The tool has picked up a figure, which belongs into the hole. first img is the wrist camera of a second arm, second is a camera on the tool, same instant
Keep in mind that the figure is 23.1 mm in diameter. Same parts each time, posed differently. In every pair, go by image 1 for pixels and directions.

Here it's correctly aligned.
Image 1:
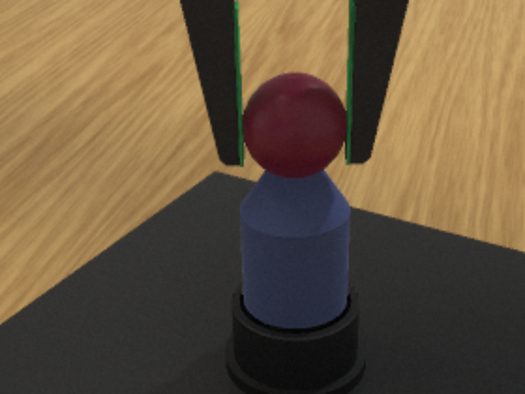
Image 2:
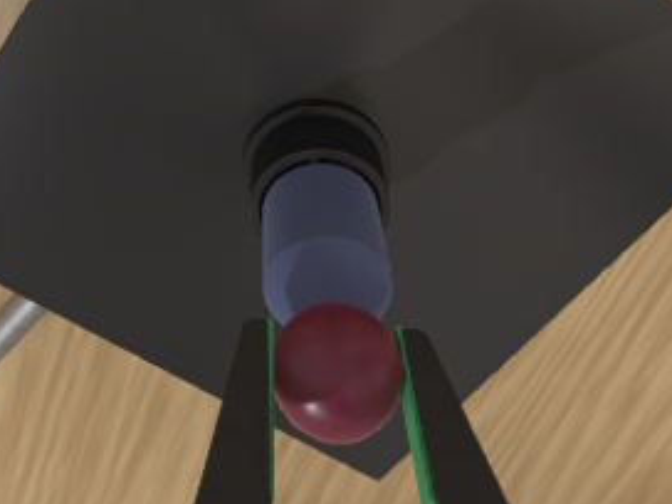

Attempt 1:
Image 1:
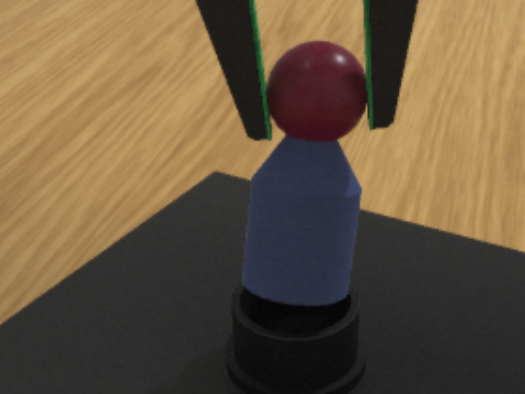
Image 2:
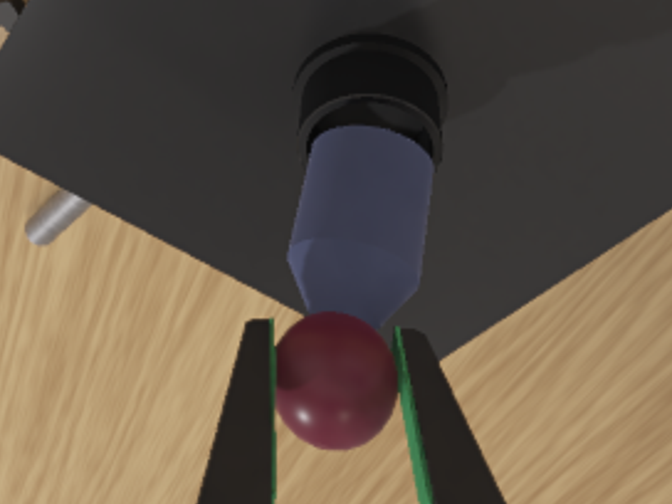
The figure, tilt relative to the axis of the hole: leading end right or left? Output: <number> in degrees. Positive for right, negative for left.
-6
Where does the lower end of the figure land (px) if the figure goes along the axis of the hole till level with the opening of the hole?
(294, 307)
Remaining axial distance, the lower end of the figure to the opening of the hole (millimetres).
5.5 mm

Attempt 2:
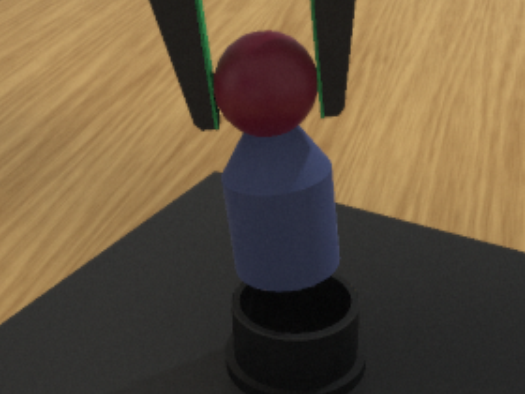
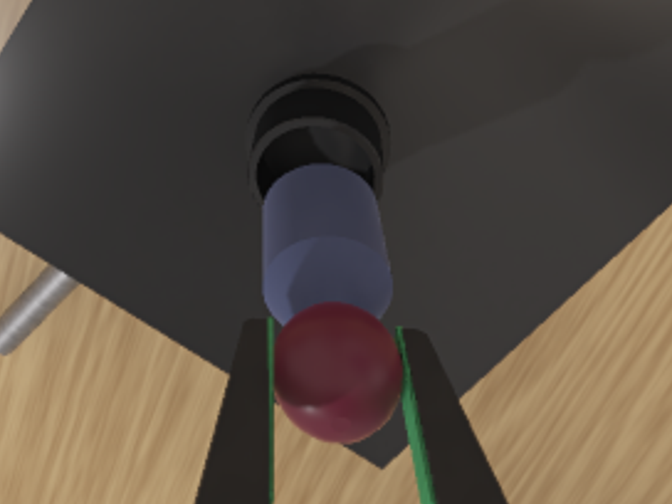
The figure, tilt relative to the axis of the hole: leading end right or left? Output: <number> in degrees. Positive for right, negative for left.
5
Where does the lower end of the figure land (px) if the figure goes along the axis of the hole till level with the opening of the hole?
(287, 292)
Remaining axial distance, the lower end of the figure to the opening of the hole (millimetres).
7.5 mm
